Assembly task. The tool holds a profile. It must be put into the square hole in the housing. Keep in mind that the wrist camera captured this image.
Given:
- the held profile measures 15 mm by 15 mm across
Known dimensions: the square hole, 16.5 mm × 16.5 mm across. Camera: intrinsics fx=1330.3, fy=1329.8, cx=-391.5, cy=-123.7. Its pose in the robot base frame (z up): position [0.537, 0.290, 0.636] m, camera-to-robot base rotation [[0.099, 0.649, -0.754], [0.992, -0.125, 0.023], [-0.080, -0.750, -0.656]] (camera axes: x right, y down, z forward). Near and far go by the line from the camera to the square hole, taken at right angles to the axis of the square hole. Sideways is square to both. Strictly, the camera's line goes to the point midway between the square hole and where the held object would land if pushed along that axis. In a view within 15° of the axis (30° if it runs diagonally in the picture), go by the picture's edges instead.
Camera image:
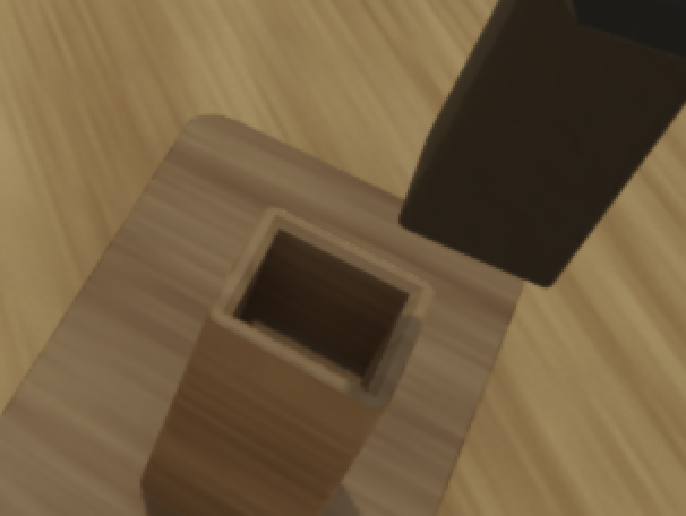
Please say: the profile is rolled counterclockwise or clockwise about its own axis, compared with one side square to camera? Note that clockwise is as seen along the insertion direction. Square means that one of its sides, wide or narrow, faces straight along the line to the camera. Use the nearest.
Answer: Counterclockwise
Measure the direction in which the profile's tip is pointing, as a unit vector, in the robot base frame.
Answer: [-0.04, 0.04, -1.00]
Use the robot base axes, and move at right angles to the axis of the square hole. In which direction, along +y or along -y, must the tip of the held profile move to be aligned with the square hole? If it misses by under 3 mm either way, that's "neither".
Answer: -y
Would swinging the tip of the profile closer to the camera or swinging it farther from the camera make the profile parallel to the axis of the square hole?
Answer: Closer
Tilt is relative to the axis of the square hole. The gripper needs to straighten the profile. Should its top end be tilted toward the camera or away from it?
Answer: away
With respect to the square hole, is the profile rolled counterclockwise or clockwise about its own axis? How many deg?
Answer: Counterclockwise, 4°
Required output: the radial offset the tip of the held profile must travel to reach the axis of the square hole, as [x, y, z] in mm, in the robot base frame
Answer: [-6.7, -7.2, 0.0]
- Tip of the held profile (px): [487, 206]
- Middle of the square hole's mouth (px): [323, 300]
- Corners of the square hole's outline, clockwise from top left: [281, 223], [412, 289], [369, 385], [233, 311]
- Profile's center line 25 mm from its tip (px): [573, 65]
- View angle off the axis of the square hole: 37°
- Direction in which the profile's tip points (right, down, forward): [0.11, 0.72, 0.69]
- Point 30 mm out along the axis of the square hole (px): [395, 157]
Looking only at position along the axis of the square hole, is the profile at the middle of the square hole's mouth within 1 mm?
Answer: No
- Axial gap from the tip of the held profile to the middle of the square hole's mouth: 28.5 mm
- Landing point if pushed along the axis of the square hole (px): [406, 340]
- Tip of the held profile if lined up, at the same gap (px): [391, 165]
